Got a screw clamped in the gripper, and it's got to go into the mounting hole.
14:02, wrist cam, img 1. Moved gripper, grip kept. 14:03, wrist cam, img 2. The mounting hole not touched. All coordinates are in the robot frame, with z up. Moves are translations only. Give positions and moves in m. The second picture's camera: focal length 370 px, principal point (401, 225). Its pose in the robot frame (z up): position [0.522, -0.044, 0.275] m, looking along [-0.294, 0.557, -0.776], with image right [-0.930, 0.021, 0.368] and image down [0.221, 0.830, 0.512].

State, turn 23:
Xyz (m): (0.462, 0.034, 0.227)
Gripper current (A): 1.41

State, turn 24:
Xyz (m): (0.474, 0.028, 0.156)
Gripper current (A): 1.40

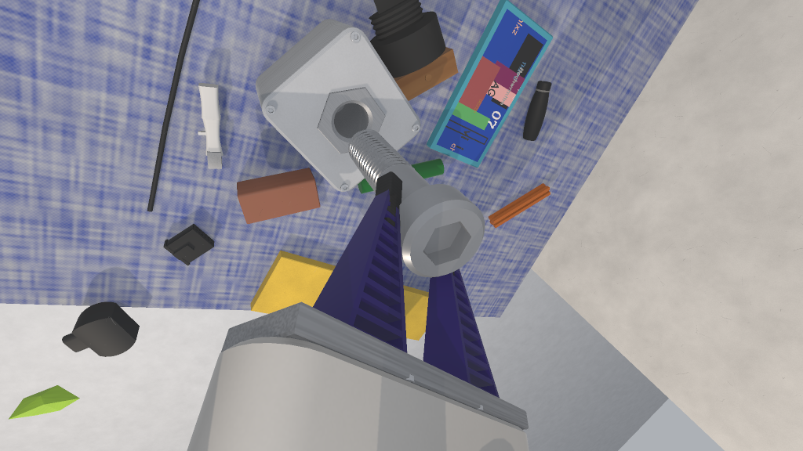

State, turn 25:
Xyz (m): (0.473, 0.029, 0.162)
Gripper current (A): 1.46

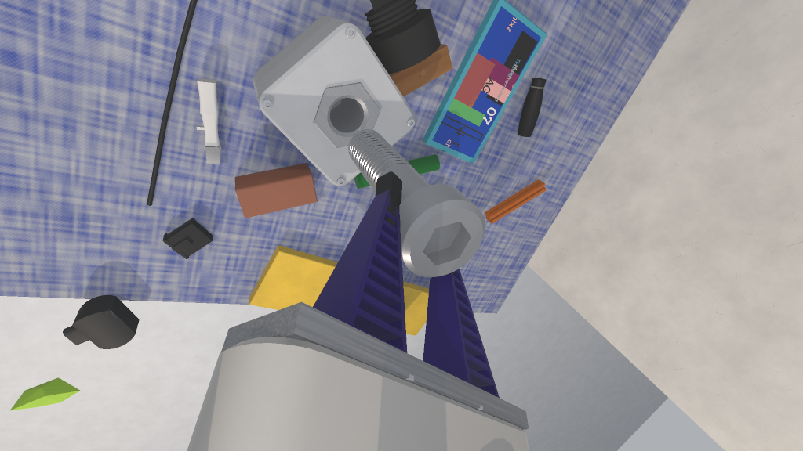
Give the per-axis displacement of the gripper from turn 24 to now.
(-0.001, 0.001, 0.006)

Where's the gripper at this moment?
(0.473, 0.029, 0.162)

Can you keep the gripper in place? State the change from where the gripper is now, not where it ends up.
(0.000, 0.000, 0.000)

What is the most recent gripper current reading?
1.46 A
